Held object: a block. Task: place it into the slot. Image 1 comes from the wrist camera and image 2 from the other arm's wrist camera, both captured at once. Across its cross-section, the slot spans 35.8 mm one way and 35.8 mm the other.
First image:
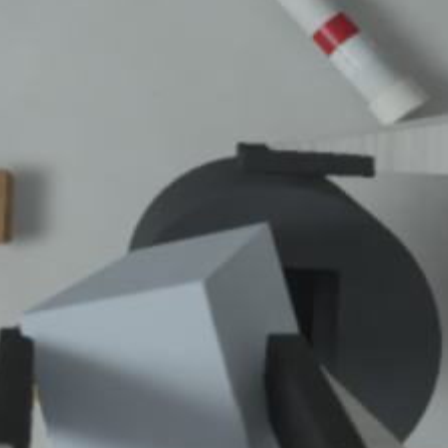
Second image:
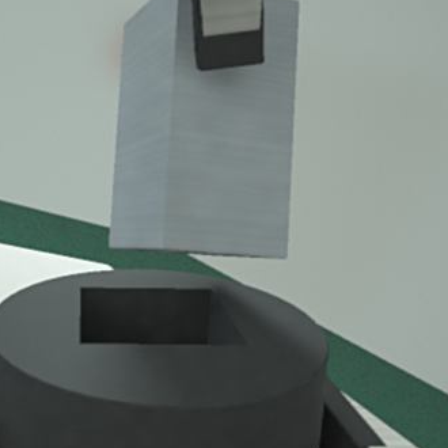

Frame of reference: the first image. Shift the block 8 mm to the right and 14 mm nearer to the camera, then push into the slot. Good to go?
No. That move goes the wrong way. Tilt the block's back end 14° to the right and 8° further from the camera, pivoting on its tip. Turn it 18° clockwise, as seen from its back end. Move the block 8 mm to the right and 14 mm further from the camera. Then slide it straight in.

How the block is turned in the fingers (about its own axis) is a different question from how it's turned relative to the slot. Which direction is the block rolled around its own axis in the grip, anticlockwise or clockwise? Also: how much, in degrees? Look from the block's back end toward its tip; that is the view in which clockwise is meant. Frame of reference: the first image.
17° anticlockwise

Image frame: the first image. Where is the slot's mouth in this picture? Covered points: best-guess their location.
[260, 337]

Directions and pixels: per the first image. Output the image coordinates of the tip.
[217, 307]

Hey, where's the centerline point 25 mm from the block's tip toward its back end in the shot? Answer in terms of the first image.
[191, 336]

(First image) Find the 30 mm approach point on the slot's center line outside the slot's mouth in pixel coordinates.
[278, 390]

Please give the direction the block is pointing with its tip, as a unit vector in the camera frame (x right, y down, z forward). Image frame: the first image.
[0.39, 0.01, 0.92]

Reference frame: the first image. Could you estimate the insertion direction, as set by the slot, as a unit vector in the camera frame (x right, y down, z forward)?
[0.12, -0.06, 0.99]

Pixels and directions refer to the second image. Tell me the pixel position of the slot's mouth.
[153, 312]

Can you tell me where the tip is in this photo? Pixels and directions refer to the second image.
[191, 253]

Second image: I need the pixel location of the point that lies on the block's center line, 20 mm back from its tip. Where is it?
[195, 176]

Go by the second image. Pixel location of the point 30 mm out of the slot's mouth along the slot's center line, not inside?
[158, 190]

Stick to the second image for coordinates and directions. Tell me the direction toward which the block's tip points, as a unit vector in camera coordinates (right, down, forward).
[-0.07, 1.00, -0.06]

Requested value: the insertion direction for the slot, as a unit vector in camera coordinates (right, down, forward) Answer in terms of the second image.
[-0.01, 0.98, 0.21]

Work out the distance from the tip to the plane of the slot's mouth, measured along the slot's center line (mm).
12

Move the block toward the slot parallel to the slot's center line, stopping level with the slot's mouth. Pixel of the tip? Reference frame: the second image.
[189, 296]

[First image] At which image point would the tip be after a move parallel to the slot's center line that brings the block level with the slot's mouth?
[214, 291]

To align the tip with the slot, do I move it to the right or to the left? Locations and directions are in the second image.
Left
